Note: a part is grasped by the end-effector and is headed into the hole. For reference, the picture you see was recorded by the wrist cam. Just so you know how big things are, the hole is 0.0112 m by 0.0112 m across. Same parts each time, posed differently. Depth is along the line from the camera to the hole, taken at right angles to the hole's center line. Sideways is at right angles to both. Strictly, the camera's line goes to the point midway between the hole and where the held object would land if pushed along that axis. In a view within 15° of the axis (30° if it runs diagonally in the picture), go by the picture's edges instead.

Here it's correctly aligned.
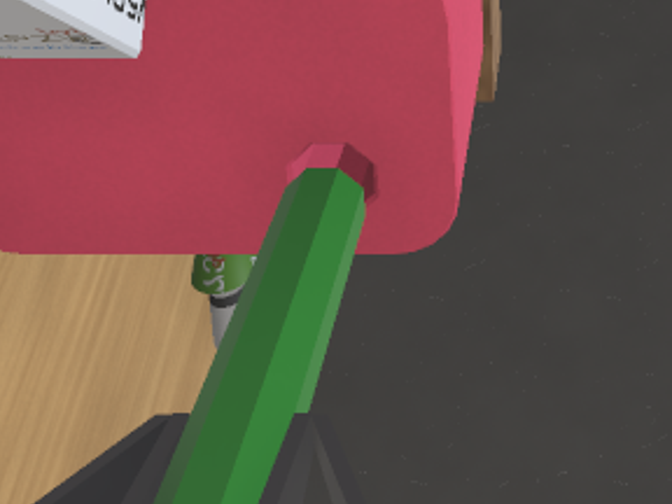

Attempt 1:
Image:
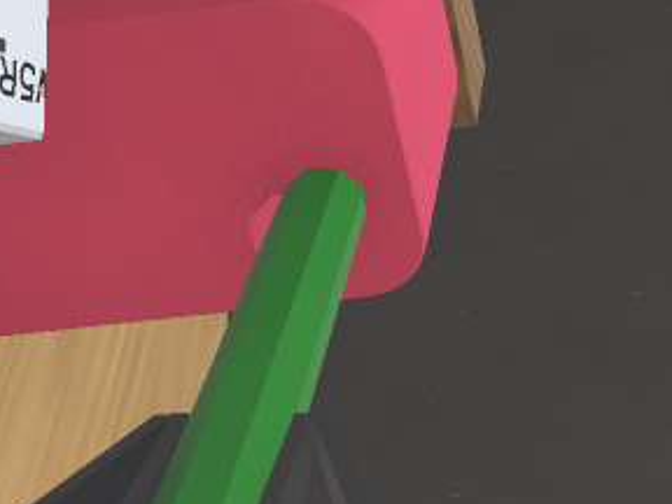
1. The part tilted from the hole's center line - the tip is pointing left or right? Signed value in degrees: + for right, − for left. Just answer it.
0

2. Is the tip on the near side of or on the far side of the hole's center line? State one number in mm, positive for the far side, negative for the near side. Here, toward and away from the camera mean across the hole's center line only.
-7

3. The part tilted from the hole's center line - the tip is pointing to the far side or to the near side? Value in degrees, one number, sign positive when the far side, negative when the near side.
0

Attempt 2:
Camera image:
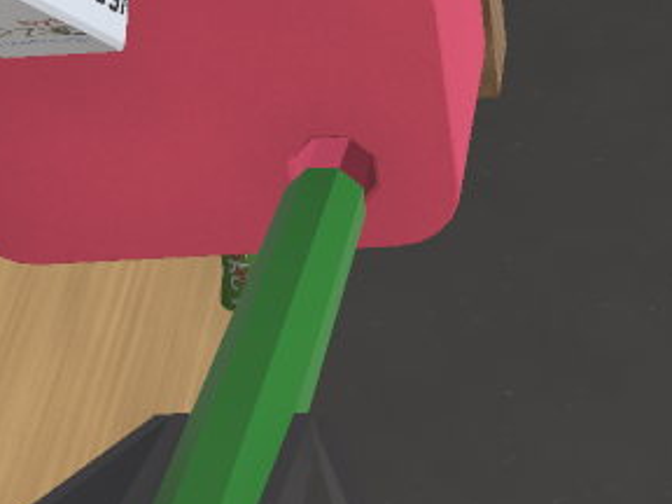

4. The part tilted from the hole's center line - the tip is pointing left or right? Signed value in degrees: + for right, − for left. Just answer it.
-1

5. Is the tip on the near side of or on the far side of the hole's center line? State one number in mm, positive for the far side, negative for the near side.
0

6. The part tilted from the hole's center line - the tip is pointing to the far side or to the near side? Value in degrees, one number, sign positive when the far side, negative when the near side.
-1

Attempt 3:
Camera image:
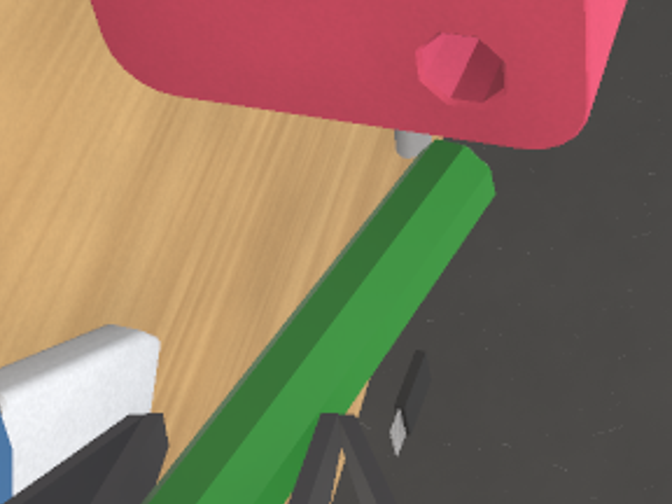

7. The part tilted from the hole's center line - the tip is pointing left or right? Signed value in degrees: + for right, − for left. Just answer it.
10

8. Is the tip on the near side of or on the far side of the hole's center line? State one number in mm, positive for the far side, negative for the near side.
6

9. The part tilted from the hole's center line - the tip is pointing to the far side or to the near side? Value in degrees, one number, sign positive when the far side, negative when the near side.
-5
